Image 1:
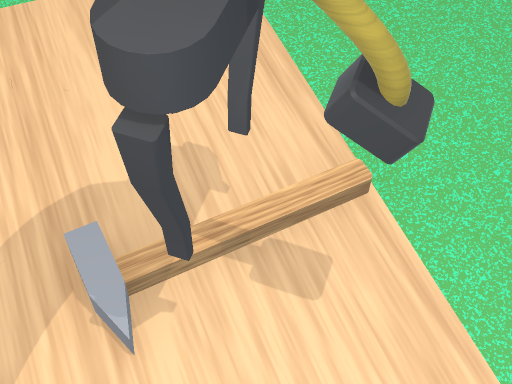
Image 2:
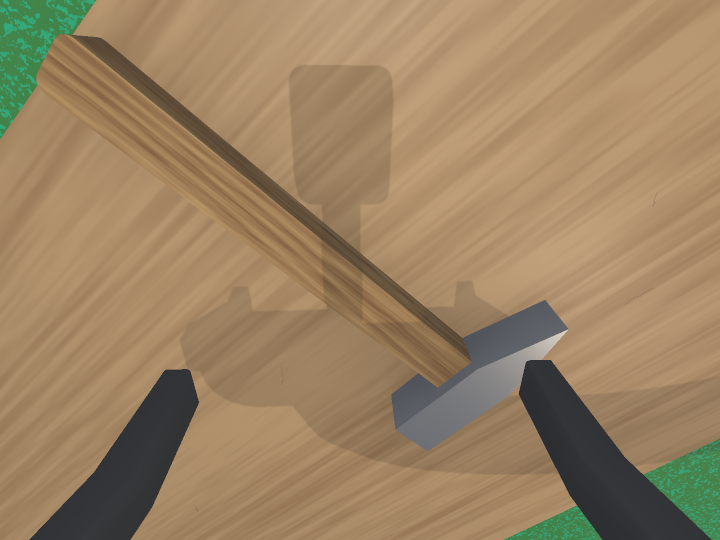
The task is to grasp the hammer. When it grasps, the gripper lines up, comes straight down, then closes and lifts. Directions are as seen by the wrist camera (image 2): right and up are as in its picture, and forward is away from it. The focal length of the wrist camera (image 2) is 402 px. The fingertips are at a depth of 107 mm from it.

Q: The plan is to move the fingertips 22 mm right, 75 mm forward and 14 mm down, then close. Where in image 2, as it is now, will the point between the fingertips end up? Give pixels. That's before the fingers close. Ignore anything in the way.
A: [407, 366]

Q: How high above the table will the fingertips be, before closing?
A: 10 mm

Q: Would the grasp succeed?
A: No

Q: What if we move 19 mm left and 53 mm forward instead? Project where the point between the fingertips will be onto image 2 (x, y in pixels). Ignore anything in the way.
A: [312, 345]

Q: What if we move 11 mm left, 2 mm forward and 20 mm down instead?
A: [319, 453]

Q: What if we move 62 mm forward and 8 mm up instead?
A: [359, 322]
